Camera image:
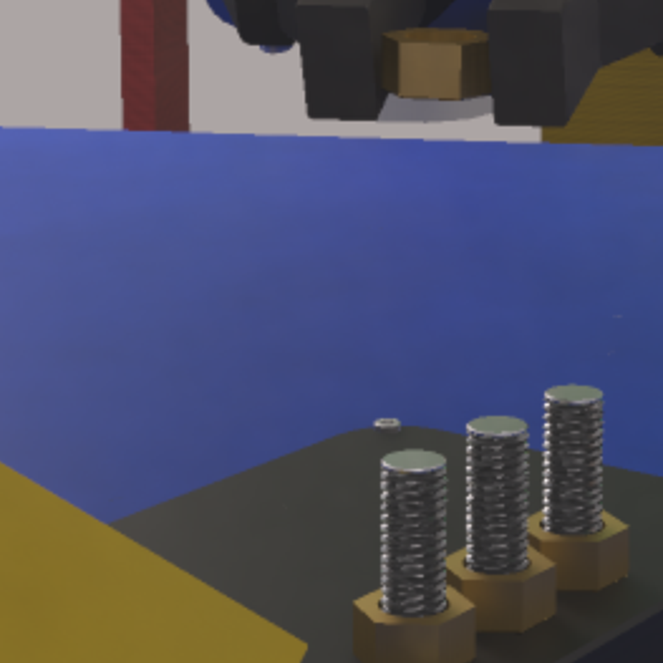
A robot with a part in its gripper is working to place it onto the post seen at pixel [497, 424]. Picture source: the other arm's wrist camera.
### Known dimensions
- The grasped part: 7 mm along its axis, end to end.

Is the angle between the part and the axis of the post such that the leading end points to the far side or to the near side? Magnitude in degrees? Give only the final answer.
1° to the far side

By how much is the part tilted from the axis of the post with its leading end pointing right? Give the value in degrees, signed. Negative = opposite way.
-1

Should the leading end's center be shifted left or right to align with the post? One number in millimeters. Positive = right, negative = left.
7.3
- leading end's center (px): [439, 91]
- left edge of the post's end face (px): [466, 424]
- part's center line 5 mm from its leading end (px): [439, 50]
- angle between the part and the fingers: 71°
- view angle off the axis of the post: 73°
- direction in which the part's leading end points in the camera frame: [-0.02, 0.99, 0.17]
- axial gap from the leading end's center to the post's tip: 42.0 mm
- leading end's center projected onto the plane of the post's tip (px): [439, 425]
